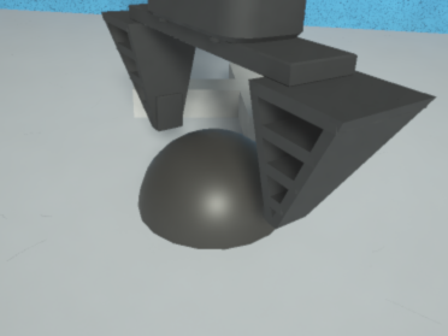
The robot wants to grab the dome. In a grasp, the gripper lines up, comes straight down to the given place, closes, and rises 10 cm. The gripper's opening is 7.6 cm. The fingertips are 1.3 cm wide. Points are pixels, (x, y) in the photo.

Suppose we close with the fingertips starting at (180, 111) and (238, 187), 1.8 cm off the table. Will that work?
No.
